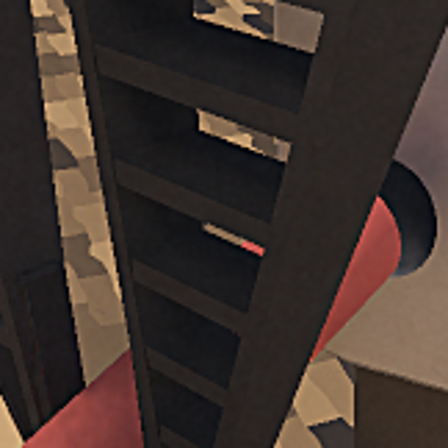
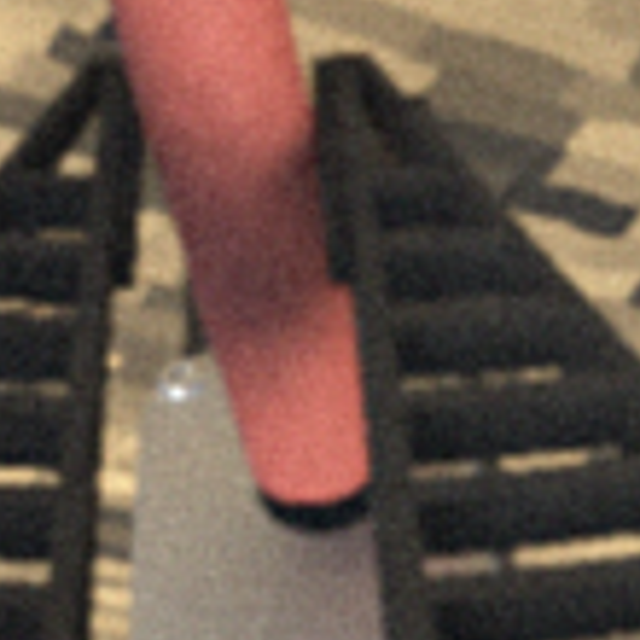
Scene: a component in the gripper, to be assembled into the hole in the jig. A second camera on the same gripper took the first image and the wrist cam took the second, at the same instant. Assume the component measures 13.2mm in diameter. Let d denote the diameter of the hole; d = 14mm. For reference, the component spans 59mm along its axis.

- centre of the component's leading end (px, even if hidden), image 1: (353, 226)
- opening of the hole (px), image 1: (381, 218)
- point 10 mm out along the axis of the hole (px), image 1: (338, 252)
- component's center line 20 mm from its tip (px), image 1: (250, 328)
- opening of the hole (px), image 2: (324, 476)
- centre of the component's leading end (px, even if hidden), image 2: (318, 456)
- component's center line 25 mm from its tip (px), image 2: (268, 274)
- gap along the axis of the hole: 5.9 mm
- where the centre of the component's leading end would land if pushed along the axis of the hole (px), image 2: (330, 485)
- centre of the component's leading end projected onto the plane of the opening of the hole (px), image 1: (378, 207)

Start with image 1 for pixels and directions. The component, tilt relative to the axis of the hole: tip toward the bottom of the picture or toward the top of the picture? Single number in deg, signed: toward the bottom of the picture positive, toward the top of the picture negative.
-5

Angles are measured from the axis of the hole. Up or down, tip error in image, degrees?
Up 5°

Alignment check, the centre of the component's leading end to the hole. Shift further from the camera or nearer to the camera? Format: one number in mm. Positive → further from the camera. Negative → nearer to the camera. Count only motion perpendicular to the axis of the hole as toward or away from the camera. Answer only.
0.4

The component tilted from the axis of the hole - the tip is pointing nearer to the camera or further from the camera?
nearer
